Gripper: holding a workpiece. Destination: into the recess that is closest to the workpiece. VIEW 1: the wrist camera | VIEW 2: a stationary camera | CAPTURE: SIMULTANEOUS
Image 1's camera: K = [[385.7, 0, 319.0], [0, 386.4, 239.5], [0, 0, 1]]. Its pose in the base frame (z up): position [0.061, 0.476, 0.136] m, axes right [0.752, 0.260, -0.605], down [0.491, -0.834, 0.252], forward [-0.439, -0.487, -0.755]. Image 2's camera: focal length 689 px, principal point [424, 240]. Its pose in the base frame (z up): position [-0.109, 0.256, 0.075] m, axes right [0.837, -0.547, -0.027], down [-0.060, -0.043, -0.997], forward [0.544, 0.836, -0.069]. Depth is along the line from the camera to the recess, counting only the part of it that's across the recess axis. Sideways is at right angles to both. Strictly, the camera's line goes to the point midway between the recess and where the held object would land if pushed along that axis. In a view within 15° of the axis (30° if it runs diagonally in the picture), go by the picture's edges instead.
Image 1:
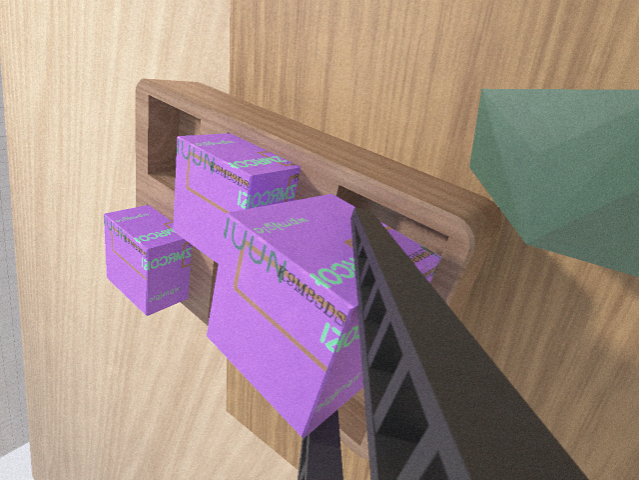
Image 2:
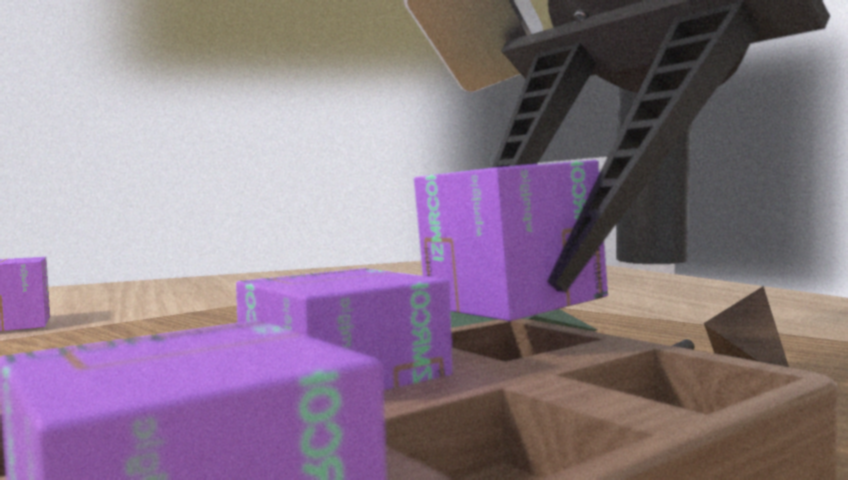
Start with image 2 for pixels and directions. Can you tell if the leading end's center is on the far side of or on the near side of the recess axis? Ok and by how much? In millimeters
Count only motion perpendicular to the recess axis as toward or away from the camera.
1.9 mm to the far side
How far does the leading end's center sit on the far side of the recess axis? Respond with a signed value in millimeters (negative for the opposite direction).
+1.9
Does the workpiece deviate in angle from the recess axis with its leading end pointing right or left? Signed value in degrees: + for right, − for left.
+4
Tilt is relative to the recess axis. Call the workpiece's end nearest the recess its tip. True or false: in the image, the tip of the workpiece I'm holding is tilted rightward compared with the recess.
True
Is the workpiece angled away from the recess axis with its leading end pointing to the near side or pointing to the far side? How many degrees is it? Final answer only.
1 deg to the far side
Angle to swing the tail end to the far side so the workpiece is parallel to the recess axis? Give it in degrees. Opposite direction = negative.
+1
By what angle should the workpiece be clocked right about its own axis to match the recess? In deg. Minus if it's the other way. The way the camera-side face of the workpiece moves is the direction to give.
+2
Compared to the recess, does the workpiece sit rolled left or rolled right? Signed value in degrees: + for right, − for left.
-2
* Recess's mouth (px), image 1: [371, 262]
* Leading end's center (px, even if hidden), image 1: [362, 277]
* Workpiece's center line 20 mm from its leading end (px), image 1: [320, 297]
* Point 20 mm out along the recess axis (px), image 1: [337, 282]
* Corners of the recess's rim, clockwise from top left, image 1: [338, 184], [449, 236], [405, 340], [314, 281]
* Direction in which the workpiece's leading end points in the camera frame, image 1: [0.64, -0.20, 0.74]
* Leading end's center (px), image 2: [514, 302]
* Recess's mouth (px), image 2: [508, 338]
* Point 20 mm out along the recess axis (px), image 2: [506, 272]
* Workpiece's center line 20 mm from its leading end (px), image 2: [509, 236]
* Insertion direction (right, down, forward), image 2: [0.03, 1.00, 0.07]
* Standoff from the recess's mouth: 10.6 mm
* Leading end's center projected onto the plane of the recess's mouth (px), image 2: [515, 337]
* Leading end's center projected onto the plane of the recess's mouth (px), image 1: [379, 266]
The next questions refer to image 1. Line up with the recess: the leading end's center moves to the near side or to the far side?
Far side
